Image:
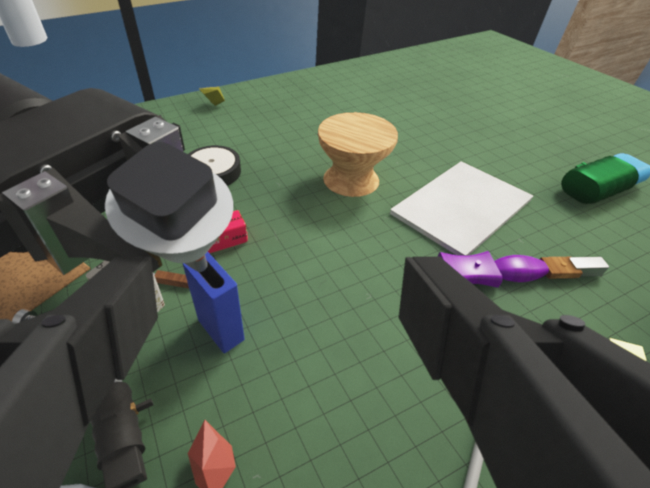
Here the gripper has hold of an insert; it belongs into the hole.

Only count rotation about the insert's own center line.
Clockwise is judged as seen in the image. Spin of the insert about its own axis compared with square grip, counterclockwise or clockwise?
Counterclockwise
